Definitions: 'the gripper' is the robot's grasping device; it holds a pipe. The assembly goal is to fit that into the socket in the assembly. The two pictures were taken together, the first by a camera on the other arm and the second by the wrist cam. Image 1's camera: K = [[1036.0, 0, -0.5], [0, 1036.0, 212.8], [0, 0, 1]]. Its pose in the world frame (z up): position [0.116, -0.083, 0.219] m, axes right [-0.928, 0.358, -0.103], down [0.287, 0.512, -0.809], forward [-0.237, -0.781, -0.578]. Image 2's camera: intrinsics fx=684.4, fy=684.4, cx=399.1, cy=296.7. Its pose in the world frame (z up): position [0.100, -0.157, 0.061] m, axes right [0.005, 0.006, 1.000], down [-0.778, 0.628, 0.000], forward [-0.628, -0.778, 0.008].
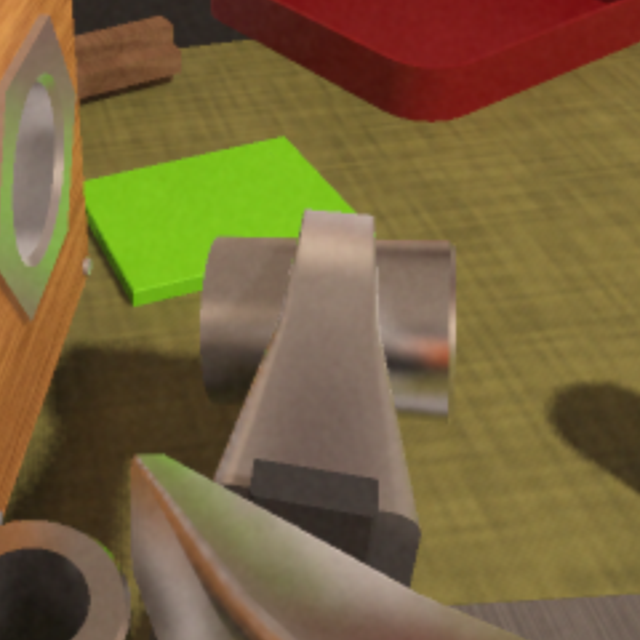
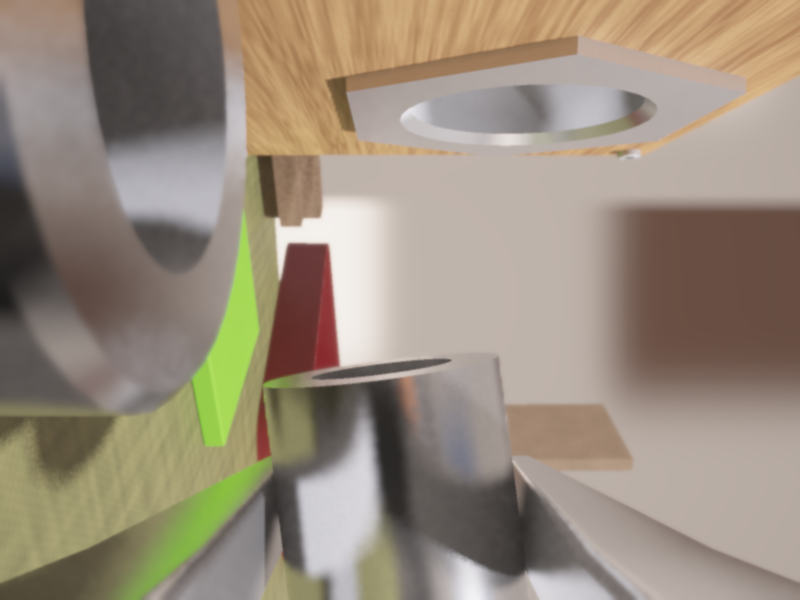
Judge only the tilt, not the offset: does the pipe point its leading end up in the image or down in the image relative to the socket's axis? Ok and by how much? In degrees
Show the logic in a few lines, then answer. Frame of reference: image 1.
Leading end at (217, 319)
30 mm back along its center line: (357, 326)
If it were straight, that would be at (357, 335)
The difference has a component of 9.8 px up in the image
At about 4.63 px/mm, that's 9.8 / 4.63 = 2.1 mm
Its rear end leans asin(2.1 / 30) = 4° that way, so its leading end points down in the image
Final answer: down, 4 deg
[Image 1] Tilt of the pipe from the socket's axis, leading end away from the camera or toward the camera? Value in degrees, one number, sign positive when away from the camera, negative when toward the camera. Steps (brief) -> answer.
If it were straight, the pipe would be seen about 86° from end-on
It's seen about 79° from end-on
Its rear end leans 86 - 79 = 7° toward the camera, so its leading end points away from the camera
Final answer: 7
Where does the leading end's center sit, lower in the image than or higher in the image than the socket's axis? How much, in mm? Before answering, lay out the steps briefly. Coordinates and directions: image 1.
Leading end at (217, 319), socket at (40, 170)
Gap along the axis ≈ 43.6 mm
Pushed straight in, it lands at (32, 298)
Its miss has a component of 127.9 px down in the image
Scale that way ≈ 4.22 px/mm
Offset = 127.9 / 4.22 = 30.3 mm
Final answer: lower, 30.3 mm
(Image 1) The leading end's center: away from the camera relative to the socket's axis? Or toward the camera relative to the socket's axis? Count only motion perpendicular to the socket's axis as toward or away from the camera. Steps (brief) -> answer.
Image 1: leading end at (217, 319), socket at (40, 170)
Image 2: leading end at (381, 368), socket at (524, 120)
Let g be the gap along the axis, d the offset away from image 1's camera, and s the offset downward in image 1
s ≈ 30.3 mm
In image 1 it looks 42.6 mm out along the axis: 0.97 g + 0.25 d - 0.02 s = 42.6
In image 2 it looks -22.5 mm across the axis (right is positive): -0.75 d - 0.66 s = -22.5
Solving: g = 43.7 mm, d = 3.3 mm
Final answer: away
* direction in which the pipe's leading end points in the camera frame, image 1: [-0.92, -0.01, 0.39]
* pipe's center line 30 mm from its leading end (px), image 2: (404, 554)
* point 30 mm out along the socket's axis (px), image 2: (523, 283)
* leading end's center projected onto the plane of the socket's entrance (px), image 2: (381, 96)
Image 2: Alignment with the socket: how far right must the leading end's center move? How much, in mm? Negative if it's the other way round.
24.4
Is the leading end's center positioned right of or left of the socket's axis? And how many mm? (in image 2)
left, 24.4 mm
